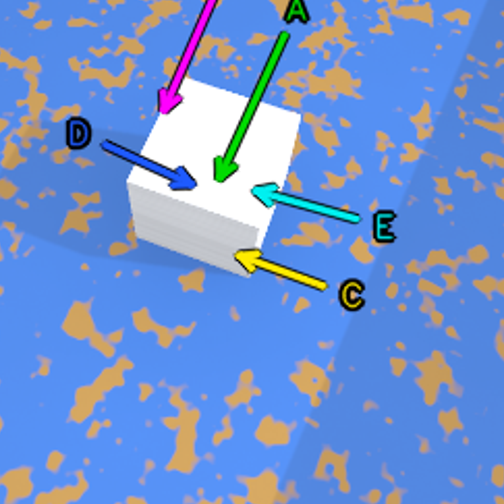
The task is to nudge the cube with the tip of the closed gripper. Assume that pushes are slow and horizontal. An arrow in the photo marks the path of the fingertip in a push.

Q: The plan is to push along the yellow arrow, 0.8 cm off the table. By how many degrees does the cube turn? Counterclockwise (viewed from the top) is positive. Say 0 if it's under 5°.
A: -30
